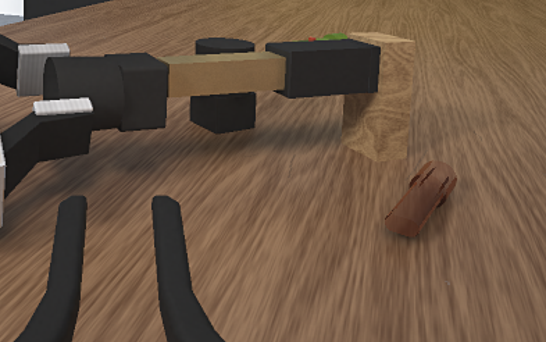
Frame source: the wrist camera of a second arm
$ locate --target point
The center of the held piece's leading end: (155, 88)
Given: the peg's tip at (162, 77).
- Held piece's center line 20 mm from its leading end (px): (107, 92)
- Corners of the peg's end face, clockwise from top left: (156, 57), (169, 64), (168, 97), (155, 89)
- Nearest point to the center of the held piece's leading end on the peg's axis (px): (155, 77)
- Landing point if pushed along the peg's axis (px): (162, 88)
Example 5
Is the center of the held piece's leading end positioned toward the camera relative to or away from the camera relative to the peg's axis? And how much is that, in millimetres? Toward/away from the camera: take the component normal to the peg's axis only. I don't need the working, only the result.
Away, 1.1 mm
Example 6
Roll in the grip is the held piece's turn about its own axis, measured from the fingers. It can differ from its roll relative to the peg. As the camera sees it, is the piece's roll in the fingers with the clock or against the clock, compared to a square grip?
against the clock
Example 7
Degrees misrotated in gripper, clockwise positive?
-19.5°
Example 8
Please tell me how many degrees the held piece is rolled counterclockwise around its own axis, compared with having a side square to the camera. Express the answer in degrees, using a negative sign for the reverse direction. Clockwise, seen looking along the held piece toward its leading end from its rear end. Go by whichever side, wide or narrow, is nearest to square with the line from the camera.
-17.4
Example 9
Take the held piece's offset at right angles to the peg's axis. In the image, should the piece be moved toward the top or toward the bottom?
Top
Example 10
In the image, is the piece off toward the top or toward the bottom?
Bottom
